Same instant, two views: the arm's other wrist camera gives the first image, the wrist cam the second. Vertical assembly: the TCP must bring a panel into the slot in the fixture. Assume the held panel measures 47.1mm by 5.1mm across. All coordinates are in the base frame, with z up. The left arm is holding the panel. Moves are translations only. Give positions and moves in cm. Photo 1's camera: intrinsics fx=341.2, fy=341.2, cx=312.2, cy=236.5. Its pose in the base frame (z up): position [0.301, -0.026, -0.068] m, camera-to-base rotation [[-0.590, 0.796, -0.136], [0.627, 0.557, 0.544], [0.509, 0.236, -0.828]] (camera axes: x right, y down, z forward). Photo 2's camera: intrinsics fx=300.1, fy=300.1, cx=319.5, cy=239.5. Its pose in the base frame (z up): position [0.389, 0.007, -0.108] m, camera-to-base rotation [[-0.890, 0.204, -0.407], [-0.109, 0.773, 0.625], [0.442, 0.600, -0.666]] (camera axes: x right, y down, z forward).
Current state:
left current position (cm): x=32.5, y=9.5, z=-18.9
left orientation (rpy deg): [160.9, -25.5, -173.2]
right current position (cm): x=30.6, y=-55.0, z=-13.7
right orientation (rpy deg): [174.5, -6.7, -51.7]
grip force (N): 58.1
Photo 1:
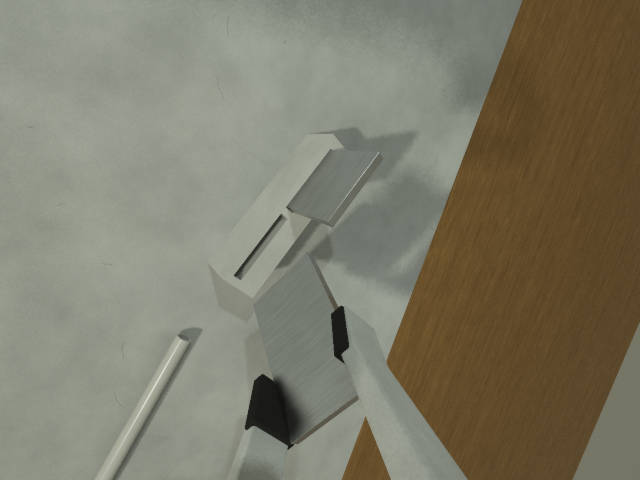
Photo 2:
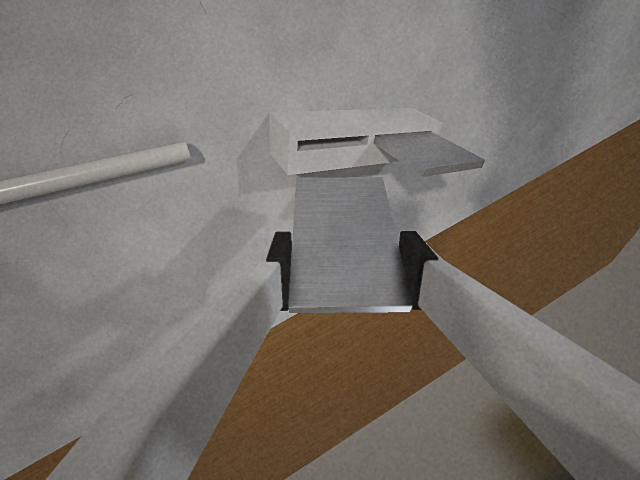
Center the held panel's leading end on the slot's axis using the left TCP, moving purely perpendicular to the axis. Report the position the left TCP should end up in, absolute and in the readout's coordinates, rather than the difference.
x=31.6, y=8.4, z=-18.9
